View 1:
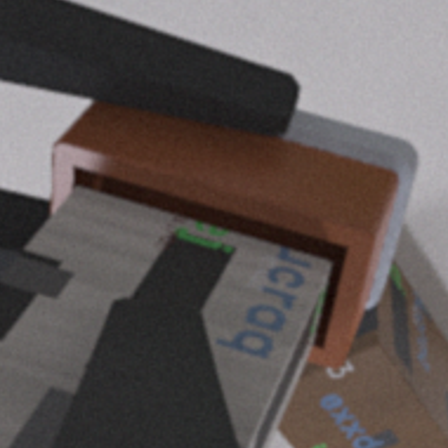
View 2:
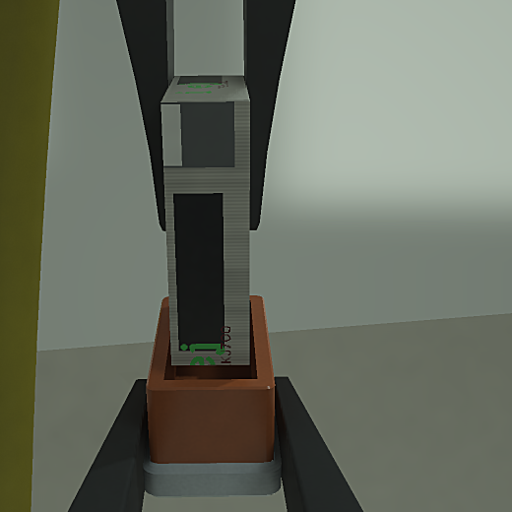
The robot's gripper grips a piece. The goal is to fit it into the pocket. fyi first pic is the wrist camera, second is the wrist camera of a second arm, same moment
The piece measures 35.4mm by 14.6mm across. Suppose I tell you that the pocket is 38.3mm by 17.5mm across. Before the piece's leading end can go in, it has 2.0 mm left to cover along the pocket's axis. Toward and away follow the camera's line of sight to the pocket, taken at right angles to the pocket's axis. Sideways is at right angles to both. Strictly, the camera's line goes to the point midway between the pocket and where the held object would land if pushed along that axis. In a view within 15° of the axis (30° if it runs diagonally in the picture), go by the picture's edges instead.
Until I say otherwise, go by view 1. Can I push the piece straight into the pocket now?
Yes. It's lined up and straight, so guide it straight in.

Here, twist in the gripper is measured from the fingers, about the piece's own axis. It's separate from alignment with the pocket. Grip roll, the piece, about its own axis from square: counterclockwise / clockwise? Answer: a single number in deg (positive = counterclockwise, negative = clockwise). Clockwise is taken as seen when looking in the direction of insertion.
0.0
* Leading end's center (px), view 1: (196, 267)
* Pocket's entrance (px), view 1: (201, 259)
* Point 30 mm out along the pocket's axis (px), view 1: (119, 394)
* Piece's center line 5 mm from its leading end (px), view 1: (184, 287)
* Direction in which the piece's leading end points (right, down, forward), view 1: [0.28, -0.63, 0.72]
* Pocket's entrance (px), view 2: (211, 335)
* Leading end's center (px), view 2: (211, 326)
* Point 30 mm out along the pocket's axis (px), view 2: (209, 195)
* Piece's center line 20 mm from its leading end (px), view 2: (210, 235)
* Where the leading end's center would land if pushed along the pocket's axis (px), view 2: (211, 335)
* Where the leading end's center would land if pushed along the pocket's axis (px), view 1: (201, 259)
